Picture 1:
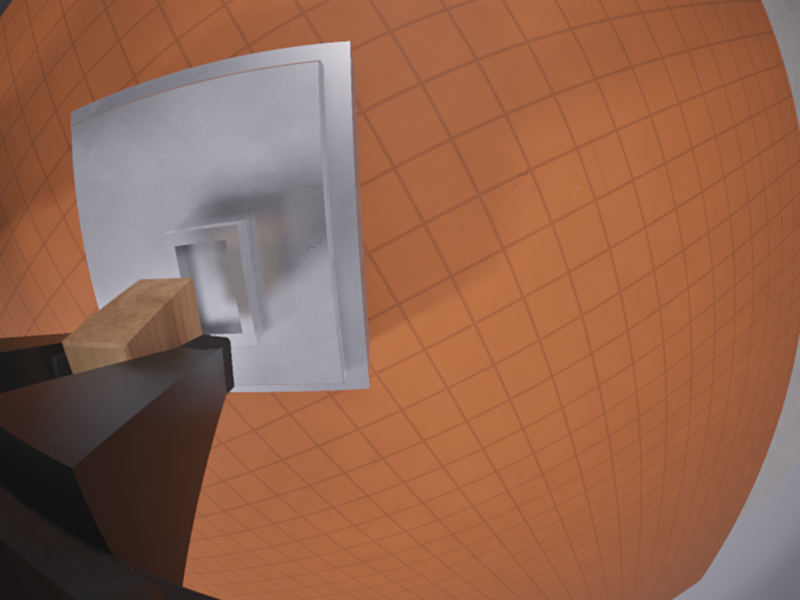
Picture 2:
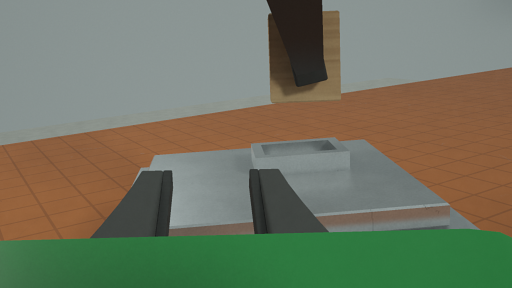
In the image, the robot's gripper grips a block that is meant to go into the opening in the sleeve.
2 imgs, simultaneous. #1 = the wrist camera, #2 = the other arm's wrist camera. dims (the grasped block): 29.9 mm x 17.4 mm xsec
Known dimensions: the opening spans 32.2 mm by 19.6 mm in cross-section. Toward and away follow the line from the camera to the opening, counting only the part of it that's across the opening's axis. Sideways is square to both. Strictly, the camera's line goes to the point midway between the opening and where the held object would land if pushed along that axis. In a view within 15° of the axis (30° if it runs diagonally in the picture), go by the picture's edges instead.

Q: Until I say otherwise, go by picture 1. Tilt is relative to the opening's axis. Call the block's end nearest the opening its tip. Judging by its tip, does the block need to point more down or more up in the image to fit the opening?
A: down

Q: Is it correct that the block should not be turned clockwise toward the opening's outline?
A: Yes

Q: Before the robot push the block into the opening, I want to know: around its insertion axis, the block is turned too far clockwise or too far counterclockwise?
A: Too far clockwise

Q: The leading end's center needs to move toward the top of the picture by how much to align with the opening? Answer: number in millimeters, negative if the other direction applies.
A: 1.9

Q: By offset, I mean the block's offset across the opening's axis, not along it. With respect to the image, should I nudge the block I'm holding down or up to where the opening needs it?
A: up

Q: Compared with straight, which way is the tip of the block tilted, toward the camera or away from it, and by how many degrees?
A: Away from the camera, 4°

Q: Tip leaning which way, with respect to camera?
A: Away from the camera.

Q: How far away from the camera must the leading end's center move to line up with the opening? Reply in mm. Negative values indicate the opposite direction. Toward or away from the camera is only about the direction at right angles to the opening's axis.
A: -3.6

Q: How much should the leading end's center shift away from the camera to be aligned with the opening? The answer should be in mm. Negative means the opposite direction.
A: -3.6
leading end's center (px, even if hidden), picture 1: (175, 327)
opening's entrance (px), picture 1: (207, 290)
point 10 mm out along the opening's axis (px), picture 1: (194, 301)
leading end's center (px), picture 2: (304, 101)
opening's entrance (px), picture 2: (297, 147)
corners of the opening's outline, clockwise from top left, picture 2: (260, 144), (327, 139), (337, 149), (264, 155)
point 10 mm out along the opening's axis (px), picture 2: (296, 125)
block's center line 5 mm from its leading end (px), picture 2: (304, 89)
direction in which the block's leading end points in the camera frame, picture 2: [0.04, 0.99, 0.13]
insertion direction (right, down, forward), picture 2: [0.06, 0.97, 0.23]
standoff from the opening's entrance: 21.3 mm
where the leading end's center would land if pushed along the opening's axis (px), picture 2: (306, 147)
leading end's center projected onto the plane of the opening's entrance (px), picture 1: (204, 300)

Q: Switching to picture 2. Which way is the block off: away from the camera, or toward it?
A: toward

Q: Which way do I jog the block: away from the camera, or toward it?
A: away

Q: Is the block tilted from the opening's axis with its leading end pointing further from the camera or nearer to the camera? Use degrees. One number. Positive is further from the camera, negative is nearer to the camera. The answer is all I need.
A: -6

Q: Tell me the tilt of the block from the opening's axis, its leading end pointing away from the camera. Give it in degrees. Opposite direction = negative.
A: -6
